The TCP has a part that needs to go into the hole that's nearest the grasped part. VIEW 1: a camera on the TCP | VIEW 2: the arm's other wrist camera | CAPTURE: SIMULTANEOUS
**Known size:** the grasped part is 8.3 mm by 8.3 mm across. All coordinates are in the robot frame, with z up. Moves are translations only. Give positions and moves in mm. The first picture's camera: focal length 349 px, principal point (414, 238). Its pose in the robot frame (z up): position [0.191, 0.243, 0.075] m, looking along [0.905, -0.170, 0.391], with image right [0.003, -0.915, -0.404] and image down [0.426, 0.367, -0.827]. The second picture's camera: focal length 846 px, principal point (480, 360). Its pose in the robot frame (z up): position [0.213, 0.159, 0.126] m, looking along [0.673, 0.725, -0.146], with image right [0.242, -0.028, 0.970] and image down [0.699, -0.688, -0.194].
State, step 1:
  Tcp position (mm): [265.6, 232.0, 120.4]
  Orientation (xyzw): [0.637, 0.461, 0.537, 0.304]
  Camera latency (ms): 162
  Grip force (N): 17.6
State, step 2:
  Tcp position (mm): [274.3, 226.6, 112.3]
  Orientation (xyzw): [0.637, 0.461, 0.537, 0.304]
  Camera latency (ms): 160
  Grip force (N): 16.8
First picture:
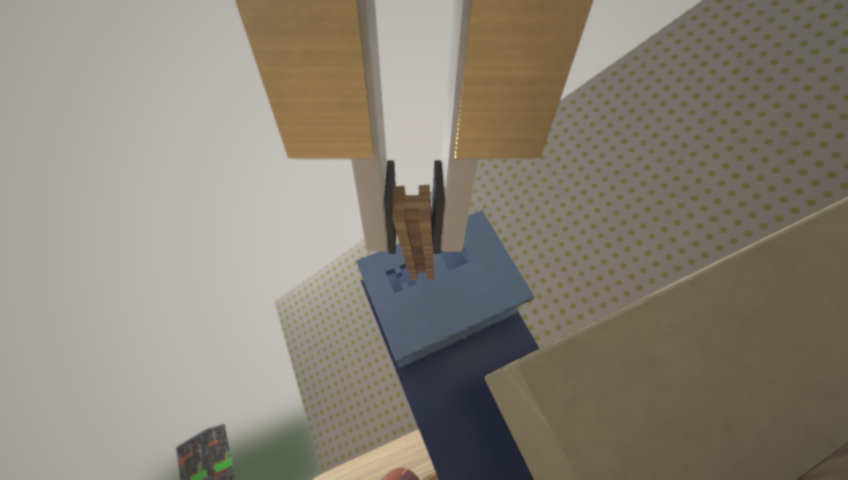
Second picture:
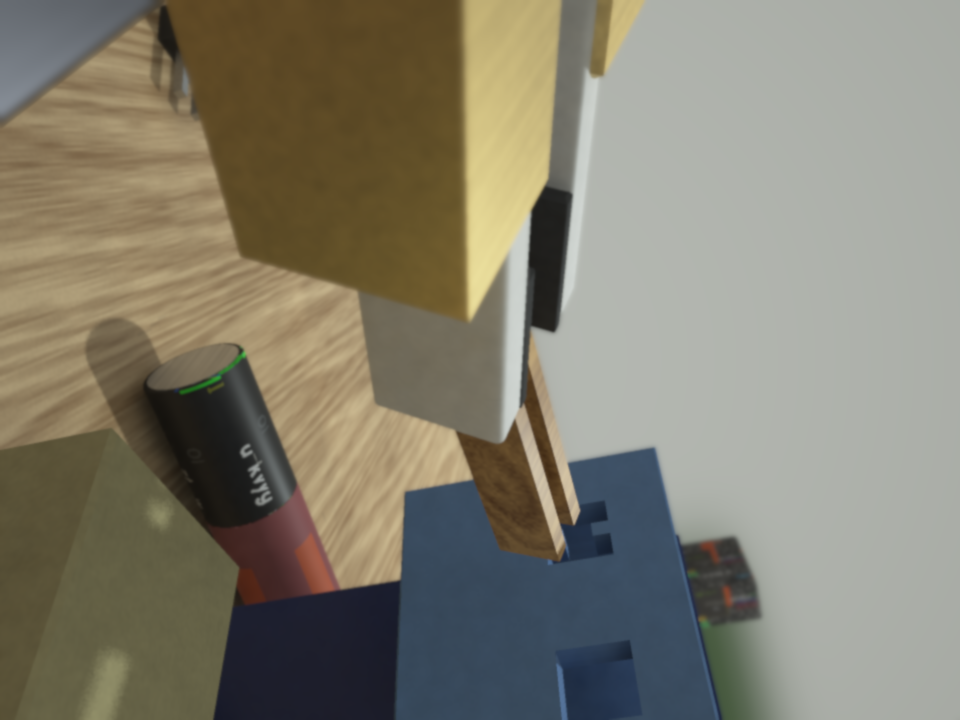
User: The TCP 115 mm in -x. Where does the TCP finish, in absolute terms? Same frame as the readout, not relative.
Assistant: [159.3, 226.6, 112.3]
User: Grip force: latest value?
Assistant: 16.8 N
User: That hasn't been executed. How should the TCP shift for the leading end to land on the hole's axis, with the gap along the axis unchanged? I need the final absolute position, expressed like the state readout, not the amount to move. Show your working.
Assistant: Now at [274.3, 226.6, 112.3]
Move by [0.0, 6.9, 3.7]
x: 274.3 + 0.0 = 274.3
y: 226.6 + 6.9 = 233.5
z: 112.3 + 3.7 = 116.0
So: [274.3, 233.5, 116.0]
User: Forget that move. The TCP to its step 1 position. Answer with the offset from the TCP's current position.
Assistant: [-8.7, 5.4, 8.1]
